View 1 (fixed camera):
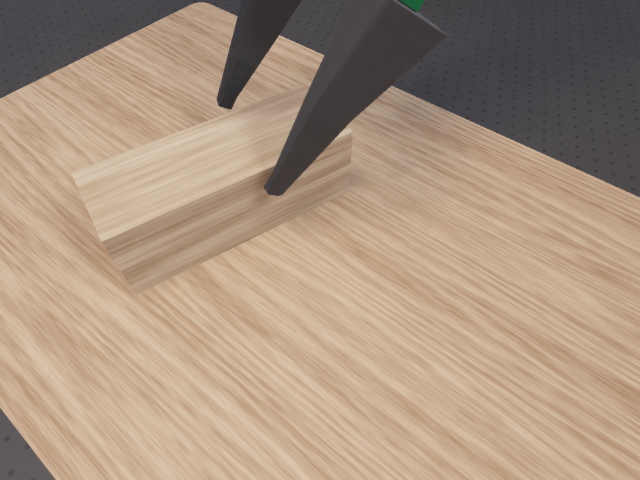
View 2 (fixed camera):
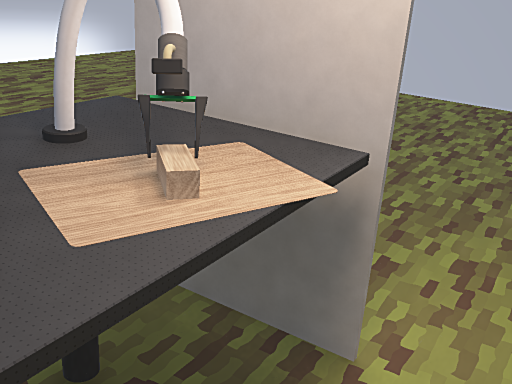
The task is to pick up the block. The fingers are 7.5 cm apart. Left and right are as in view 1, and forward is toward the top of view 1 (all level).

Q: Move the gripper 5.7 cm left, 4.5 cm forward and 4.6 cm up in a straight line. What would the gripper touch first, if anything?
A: The block
